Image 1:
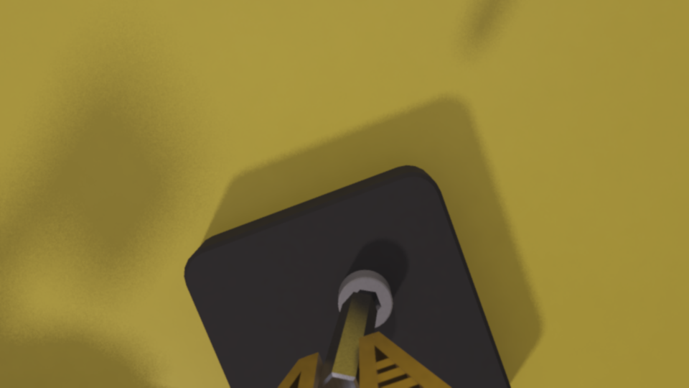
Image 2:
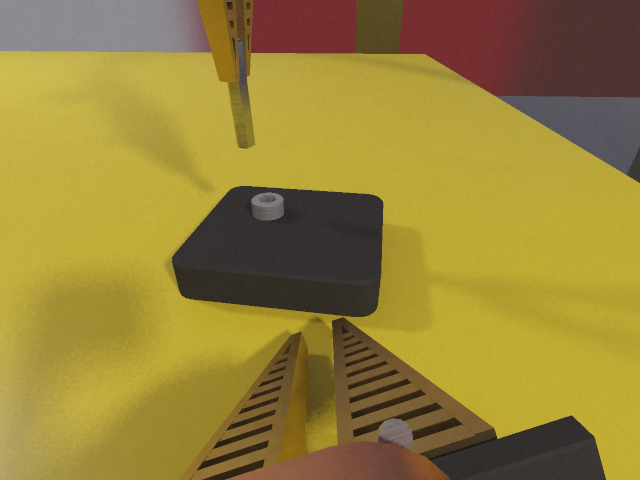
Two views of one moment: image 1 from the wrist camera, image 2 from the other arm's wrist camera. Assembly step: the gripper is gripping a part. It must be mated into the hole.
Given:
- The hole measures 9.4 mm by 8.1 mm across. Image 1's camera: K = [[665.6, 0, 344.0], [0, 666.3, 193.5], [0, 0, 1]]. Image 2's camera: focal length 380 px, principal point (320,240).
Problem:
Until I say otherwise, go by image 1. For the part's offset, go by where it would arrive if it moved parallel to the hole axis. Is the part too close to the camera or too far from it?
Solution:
Too close

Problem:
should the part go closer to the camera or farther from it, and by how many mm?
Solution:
farther from the camera, 8.4 mm

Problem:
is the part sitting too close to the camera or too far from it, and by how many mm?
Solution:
too close to the camera, 8.4 mm

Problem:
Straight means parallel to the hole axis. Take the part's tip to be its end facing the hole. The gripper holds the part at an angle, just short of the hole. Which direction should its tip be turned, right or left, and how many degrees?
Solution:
Left, 6 degrees

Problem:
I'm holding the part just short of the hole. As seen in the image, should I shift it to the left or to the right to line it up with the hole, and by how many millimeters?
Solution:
To the right, 1.6 mm

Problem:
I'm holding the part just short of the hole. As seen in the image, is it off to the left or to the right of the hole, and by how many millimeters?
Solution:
To the left, 1.6 mm

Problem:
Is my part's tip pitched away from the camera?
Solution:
No.

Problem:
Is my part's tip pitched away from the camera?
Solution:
No.

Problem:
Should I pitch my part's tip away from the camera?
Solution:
Yes.
